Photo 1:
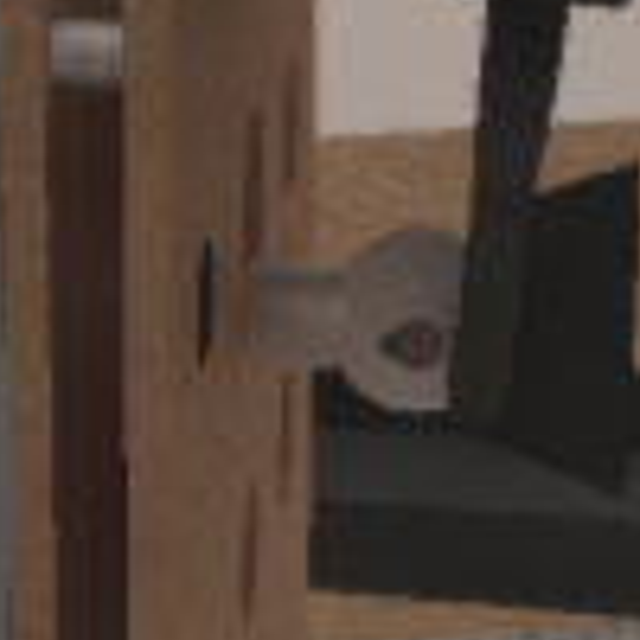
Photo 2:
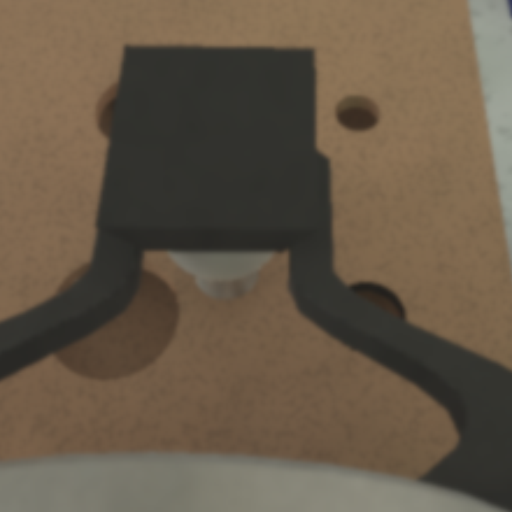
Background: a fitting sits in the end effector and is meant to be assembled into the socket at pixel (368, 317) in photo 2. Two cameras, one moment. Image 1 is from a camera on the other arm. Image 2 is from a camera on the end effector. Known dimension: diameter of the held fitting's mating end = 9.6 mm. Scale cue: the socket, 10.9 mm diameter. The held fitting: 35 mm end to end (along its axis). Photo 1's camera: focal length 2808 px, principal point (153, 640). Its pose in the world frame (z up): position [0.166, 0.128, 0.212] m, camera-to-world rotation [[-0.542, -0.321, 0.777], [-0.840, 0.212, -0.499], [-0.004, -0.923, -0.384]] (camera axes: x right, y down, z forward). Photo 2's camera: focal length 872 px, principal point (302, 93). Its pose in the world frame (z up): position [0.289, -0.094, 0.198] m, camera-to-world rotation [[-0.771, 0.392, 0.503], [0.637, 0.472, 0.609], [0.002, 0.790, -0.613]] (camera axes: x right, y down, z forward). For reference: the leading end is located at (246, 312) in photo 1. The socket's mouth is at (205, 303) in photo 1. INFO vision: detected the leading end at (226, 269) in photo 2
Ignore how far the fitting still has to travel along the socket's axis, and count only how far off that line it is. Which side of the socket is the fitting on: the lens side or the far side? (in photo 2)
the far side
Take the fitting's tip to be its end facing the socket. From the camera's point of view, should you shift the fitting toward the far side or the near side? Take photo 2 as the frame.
The near side
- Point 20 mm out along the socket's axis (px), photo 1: (444, 312)
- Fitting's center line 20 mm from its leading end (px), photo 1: (467, 320)
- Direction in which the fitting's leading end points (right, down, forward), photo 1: [-0.99, -0.05, 0.13]
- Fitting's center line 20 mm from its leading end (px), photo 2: (220, 197)
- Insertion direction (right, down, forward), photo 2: [-0.03, 0.61, 0.79]
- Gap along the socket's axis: 1.2 mm
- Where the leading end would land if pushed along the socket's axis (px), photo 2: (227, 273)
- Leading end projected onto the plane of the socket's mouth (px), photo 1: (233, 311)
